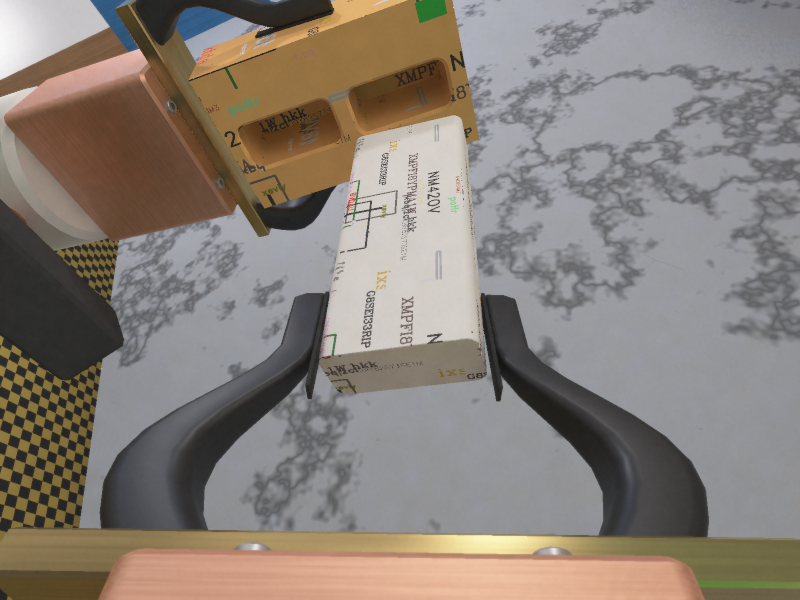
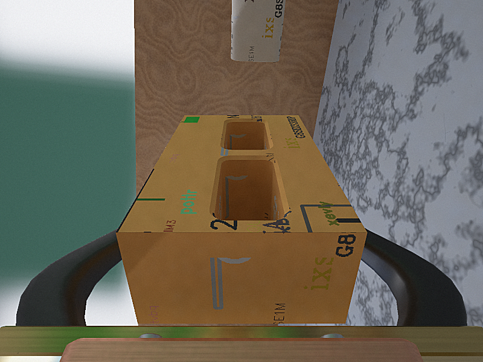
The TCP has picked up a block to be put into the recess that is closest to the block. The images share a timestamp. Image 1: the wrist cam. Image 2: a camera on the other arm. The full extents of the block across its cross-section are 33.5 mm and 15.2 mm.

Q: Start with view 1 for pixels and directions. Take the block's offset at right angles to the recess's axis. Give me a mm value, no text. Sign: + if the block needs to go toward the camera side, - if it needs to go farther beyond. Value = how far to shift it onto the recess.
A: 2.6

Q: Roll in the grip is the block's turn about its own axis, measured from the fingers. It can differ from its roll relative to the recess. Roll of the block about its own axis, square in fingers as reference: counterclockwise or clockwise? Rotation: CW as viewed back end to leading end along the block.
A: counterclockwise
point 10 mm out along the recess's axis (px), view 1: [403, 110]
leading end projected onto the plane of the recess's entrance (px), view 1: [401, 105]
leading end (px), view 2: [254, 47]
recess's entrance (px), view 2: [246, 132]
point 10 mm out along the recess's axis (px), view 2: [246, 107]
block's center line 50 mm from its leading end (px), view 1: [407, 259]
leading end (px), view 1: [412, 147]
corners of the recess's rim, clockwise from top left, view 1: [345, 91], [443, 58], [453, 104], [361, 135]

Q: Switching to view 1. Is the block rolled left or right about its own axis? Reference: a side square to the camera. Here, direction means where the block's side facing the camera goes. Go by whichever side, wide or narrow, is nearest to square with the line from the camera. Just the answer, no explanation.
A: left
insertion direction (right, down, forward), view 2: [0.00, 0.88, 0.47]

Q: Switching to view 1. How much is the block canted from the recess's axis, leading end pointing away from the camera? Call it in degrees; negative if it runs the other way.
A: -3

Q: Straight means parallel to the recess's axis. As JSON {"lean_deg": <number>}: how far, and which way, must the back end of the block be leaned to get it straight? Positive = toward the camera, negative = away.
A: {"lean_deg": 3}
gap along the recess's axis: 0.0313 m
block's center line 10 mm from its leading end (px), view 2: [256, 16]
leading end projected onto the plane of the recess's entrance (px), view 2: [252, 132]
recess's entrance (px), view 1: [400, 98]

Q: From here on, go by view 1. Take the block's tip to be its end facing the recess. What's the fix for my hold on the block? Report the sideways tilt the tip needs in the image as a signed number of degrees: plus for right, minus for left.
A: -9°

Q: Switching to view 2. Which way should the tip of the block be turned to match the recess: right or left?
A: Right

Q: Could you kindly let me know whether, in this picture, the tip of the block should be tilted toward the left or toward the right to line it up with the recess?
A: The tip should be tilted toward the right.
